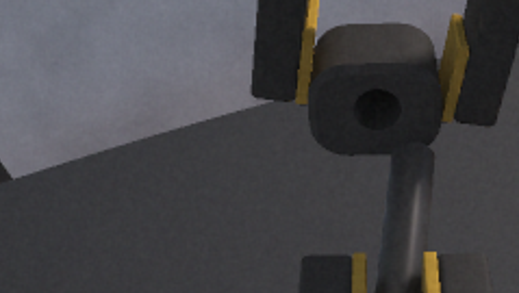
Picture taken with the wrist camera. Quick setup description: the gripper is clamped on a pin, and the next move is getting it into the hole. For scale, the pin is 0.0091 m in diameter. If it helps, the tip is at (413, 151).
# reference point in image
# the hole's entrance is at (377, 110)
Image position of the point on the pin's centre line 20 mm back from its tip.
(405, 230)

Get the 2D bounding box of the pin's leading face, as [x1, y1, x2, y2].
[397, 140, 429, 161]

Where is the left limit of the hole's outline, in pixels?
(353, 111)

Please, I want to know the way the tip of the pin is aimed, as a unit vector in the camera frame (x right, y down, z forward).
[0.12, -0.85, 0.50]

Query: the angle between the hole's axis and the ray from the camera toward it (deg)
30 degrees

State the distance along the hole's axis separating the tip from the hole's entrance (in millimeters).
1.3 mm

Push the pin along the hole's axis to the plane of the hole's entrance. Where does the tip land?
(413, 147)

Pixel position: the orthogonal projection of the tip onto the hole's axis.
(377, 113)

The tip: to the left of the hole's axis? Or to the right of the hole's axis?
Right

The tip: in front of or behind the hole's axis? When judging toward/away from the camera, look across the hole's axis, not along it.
Behind

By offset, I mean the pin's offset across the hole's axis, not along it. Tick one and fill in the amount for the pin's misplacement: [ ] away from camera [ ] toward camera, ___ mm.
Away from camera, 9.5 mm

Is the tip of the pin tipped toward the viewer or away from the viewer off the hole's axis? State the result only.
Toward

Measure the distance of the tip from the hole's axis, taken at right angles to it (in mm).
11.8 mm
